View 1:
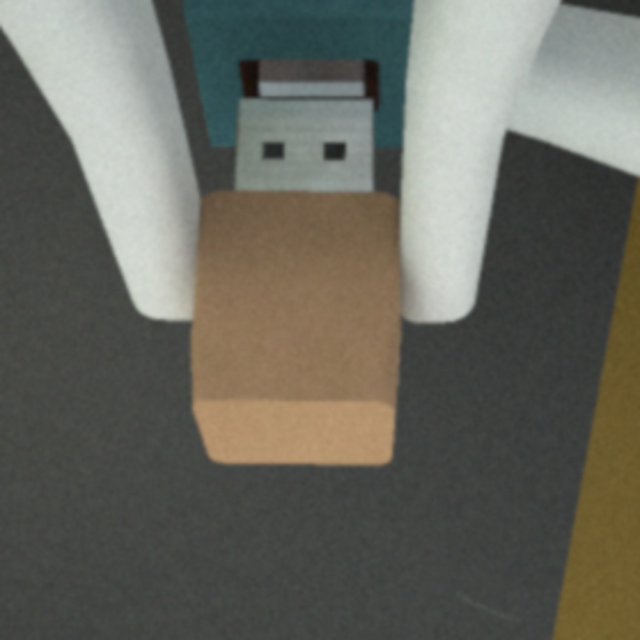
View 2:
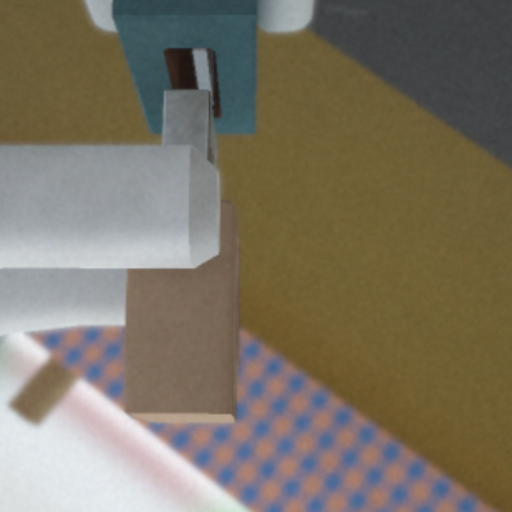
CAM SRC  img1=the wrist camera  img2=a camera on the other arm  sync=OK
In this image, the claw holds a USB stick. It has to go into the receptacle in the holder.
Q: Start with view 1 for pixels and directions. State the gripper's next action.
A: It's lined up and straight, so guide it straight in.
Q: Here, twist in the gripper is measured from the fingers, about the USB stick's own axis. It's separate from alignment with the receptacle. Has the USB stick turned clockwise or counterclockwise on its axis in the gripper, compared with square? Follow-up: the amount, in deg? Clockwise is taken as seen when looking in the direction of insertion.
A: 0.0°
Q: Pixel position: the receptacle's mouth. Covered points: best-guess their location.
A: [310, 87]
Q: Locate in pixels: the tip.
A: [307, 120]
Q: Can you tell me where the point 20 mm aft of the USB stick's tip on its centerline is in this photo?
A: [301, 314]
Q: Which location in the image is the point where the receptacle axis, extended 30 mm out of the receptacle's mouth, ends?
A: [300, 379]
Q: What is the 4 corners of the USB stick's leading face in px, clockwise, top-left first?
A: [237, 96], [374, 97], [374, 143], [244, 142]
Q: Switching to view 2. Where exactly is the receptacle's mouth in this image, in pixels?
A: [195, 86]
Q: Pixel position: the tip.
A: [193, 121]
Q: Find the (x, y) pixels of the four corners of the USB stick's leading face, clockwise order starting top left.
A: [163, 87], [210, 87], [217, 149], [178, 148]
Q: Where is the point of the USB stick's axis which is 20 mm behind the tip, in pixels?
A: [189, 305]
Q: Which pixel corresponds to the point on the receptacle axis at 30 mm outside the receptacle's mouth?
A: [190, 365]
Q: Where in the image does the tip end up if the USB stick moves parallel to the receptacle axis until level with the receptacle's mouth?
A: [193, 87]
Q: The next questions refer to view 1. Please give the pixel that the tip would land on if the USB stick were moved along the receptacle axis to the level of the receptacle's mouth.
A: [309, 85]
